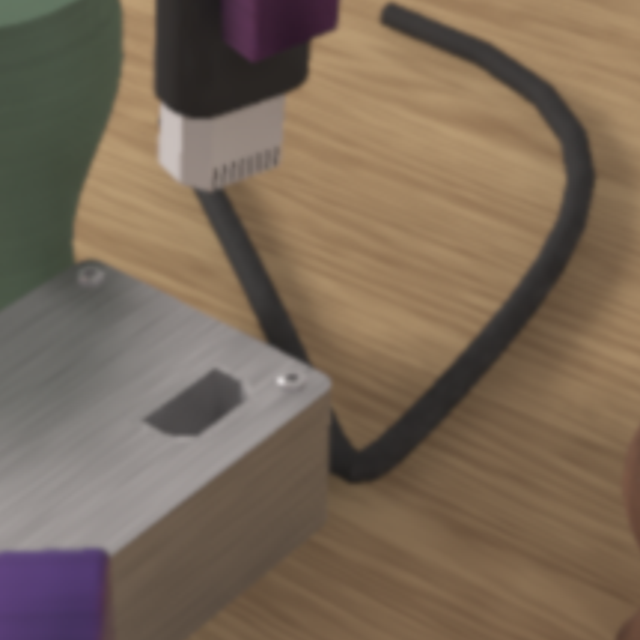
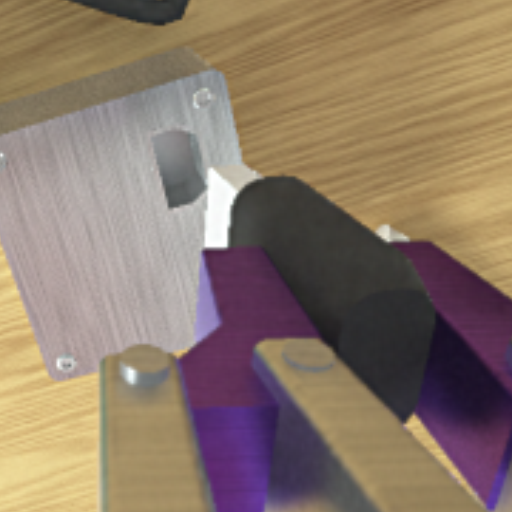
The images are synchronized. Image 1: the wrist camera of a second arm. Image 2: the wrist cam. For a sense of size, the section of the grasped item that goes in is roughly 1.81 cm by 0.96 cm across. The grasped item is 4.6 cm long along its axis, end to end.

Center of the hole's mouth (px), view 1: [200, 405]
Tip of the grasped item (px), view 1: [227, 163]
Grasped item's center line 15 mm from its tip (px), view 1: [231, 76]
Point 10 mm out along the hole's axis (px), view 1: [199, 357]
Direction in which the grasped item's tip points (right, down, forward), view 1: [-0.03, 0.70, 0.72]
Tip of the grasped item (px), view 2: [234, 216]
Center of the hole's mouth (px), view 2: [180, 167]
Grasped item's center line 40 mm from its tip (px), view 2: [354, 340]
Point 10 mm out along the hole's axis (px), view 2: [190, 182]
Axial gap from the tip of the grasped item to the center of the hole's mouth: 44 mm
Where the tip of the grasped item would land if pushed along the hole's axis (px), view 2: [182, 141]
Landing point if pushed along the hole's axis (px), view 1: [231, 392]
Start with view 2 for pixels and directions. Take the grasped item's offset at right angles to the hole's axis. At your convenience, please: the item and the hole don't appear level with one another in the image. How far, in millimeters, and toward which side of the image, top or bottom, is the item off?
Toward the top, 6 mm
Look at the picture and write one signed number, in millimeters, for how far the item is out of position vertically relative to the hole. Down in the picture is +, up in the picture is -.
-6 mm
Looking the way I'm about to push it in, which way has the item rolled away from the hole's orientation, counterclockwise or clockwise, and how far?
Clockwise, 16°.
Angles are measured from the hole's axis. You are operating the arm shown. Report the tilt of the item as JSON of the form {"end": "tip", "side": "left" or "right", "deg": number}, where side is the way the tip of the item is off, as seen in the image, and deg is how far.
{"end": "tip", "side": "left", "deg": 5}
